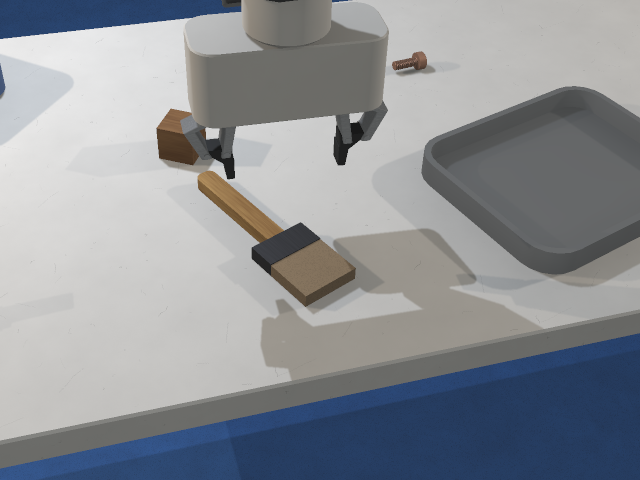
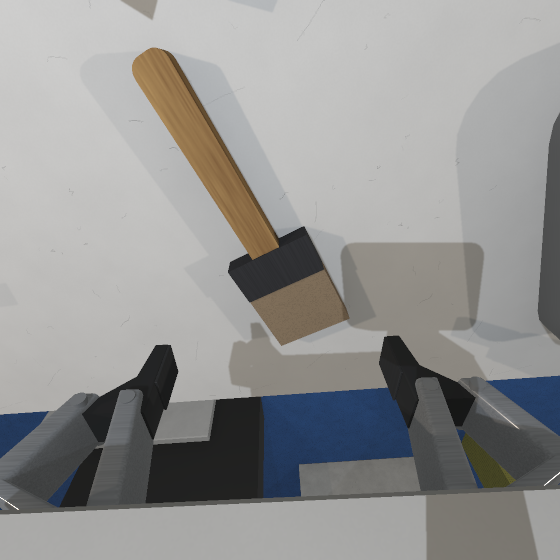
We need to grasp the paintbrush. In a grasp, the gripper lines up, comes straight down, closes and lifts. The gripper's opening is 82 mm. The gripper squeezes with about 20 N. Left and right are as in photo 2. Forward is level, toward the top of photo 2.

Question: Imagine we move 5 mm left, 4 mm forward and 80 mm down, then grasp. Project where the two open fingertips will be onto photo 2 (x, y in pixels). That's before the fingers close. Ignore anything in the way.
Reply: (197, 254) and (333, 249)

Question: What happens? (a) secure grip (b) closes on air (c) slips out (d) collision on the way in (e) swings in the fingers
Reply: a

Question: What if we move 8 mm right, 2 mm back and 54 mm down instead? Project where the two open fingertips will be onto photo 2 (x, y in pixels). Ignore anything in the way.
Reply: (215, 285) and (365, 280)

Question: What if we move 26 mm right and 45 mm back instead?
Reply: (247, 424) and (419, 416)
